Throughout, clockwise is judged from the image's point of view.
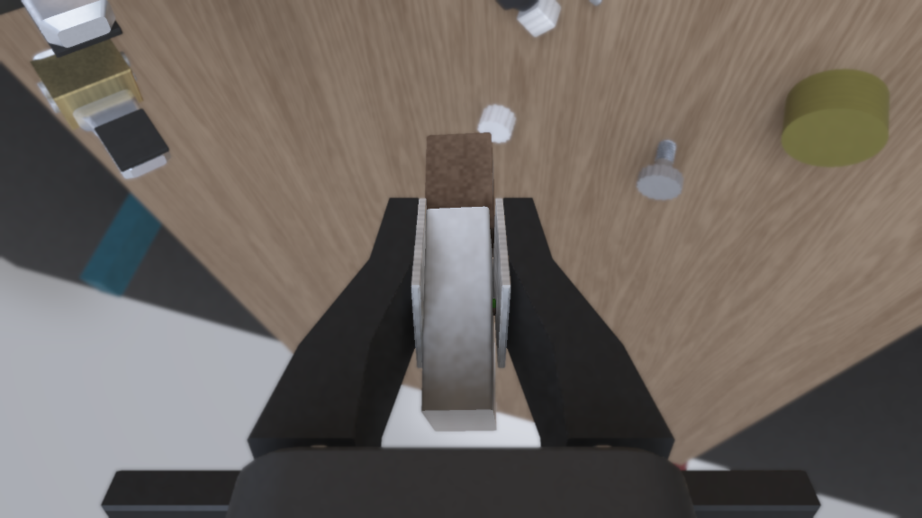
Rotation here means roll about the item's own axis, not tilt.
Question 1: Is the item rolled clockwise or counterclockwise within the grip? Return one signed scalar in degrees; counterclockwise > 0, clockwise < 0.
5
